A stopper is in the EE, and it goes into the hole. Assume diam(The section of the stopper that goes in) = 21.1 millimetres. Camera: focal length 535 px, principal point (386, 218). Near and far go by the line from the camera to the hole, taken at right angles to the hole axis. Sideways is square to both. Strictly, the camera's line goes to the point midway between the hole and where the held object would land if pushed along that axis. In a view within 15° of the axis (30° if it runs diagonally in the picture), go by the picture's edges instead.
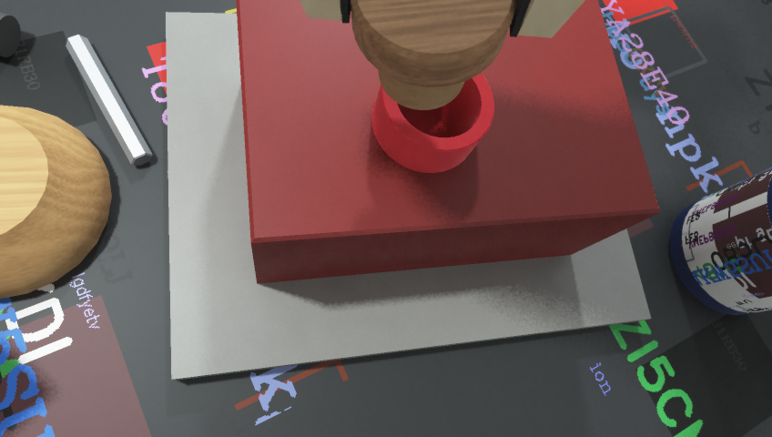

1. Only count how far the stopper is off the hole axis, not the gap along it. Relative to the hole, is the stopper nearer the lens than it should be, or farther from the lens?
Nearer
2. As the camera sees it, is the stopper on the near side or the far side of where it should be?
the near side
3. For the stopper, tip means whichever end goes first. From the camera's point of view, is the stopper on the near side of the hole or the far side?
The near side.
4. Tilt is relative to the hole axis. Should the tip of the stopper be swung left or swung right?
It should be swung left.
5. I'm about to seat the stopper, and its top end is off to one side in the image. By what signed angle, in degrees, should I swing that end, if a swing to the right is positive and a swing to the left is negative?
9°
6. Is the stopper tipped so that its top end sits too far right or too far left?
left
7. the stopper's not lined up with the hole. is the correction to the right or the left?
to the right
